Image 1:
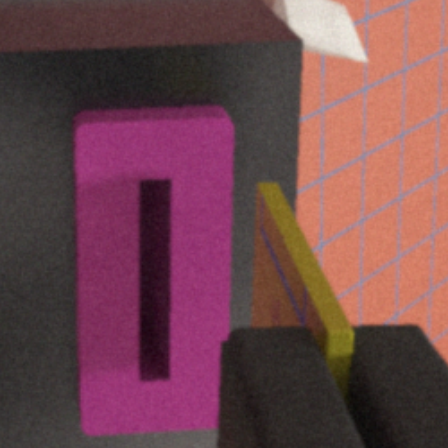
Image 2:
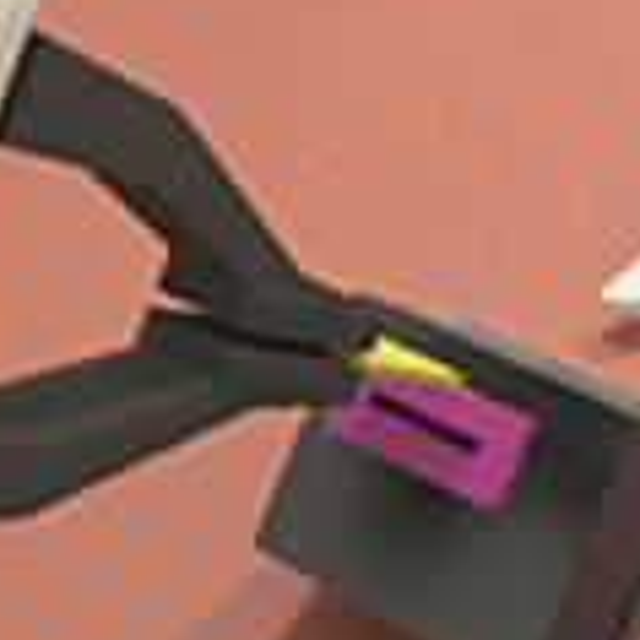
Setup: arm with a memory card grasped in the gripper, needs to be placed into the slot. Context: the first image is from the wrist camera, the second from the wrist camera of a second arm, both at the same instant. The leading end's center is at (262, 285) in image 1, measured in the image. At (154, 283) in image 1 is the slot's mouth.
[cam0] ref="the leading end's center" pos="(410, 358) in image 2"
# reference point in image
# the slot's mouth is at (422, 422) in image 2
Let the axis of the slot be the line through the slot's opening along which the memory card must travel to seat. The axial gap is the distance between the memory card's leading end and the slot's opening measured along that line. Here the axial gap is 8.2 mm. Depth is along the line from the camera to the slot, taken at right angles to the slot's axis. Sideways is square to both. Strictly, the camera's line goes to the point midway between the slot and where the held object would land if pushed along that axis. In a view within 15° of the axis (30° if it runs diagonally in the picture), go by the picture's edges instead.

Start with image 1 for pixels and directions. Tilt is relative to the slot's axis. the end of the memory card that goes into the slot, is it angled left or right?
right

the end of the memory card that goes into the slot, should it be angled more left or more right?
left
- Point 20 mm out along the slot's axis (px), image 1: (183, 372)
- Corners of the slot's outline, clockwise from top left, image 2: (372, 387), (482, 440), (474, 459), (365, 405)
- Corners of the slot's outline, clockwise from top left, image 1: (138, 179), (171, 178), (170, 380), (138, 382)

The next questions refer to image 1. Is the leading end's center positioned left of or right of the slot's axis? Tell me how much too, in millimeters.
Right, 11 mm
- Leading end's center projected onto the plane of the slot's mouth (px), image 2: (431, 364)
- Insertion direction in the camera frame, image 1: [-0.06, -0.30, 0.95]
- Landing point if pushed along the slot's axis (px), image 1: (245, 253)
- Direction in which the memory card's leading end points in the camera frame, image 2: [0.36, 0.00, 0.93]
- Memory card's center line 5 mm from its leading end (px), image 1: (270, 306)
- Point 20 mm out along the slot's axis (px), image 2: (370, 411)
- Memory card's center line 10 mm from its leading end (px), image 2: (383, 353)
